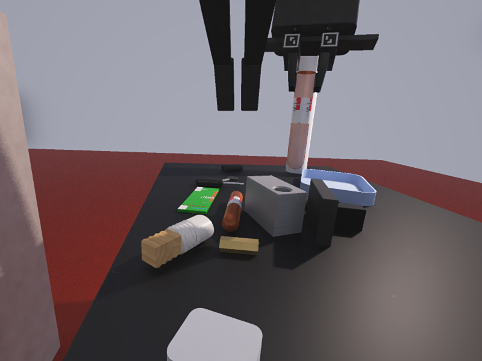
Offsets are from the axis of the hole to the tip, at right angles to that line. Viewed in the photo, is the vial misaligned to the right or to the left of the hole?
Right
